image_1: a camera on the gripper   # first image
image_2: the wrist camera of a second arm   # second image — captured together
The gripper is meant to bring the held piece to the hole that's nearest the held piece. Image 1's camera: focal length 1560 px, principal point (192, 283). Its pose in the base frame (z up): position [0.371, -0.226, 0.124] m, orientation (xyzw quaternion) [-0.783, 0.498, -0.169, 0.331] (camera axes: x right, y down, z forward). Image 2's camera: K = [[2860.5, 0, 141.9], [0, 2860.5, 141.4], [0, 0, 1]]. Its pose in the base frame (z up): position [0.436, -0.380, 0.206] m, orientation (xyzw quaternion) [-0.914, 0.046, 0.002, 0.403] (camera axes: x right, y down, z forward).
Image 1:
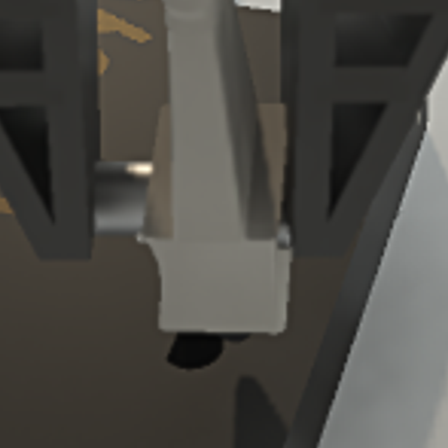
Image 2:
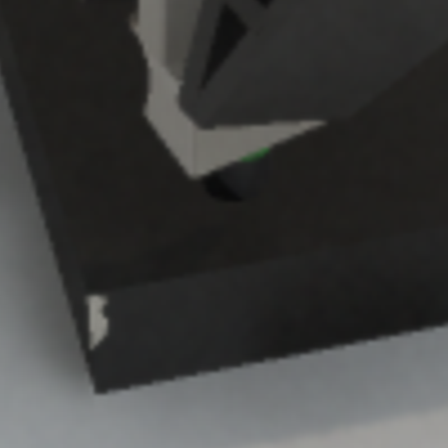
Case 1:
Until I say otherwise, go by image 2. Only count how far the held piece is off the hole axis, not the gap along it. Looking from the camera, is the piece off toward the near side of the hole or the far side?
Near side
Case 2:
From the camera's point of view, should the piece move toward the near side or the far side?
Toward the far side.
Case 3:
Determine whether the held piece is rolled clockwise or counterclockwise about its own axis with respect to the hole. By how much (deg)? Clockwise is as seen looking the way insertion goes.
12.3° counterclockwise
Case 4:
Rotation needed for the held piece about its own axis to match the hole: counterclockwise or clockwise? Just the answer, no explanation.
clockwise
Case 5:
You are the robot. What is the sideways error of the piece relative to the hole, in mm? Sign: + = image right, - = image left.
+1.4 mm
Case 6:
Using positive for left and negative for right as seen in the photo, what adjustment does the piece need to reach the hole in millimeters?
+1.4 mm
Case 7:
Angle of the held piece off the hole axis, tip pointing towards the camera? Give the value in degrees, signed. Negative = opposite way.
-1.3
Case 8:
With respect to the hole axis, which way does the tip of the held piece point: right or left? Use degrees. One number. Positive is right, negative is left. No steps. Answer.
+4.9
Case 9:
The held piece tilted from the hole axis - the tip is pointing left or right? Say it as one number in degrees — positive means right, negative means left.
+4.9
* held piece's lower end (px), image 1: (236, 331)
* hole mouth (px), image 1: (192, 344)
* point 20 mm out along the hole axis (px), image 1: (176, 188)
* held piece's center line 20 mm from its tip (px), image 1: (219, 185)
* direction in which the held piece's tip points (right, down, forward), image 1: [0.09, 0.62, 0.78]
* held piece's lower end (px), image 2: (248, 189)
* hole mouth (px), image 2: (233, 180)
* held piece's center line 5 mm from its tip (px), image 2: (243, 152)
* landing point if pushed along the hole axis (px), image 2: (248, 209)
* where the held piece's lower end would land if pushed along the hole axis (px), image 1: (237, 350)
